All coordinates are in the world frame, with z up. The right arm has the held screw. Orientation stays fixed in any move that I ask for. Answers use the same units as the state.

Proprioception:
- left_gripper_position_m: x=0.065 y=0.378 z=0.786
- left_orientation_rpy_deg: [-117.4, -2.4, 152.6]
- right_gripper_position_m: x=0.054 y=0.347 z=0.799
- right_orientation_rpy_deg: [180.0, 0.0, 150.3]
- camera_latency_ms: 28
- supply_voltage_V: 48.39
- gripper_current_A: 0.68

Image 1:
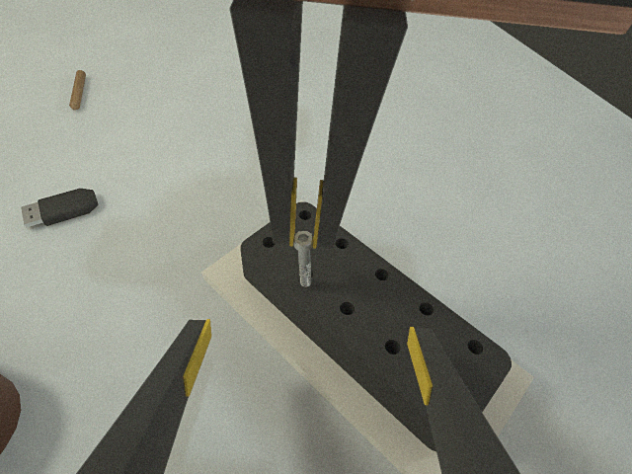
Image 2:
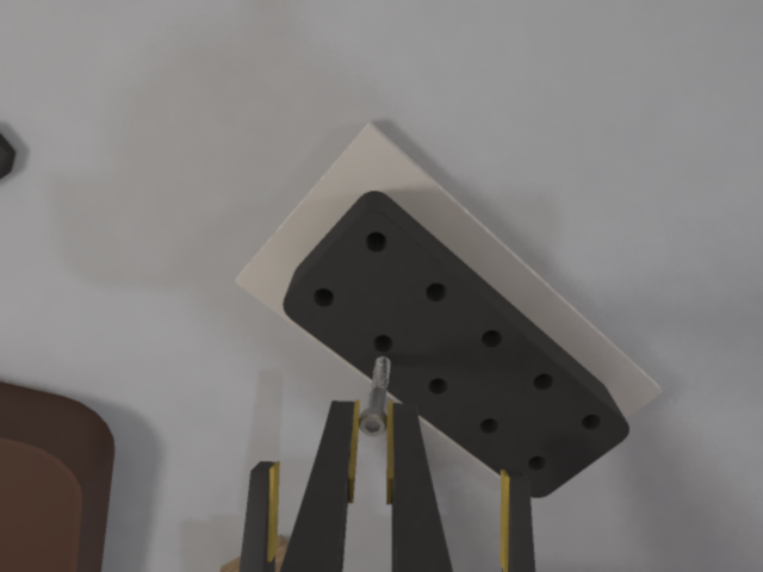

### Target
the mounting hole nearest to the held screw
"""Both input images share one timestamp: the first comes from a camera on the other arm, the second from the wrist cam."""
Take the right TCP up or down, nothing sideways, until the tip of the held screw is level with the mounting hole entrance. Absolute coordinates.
x=0.054 y=0.347 z=0.797

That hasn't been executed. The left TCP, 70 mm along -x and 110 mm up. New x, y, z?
x=-0.005 y=0.378 z=0.896
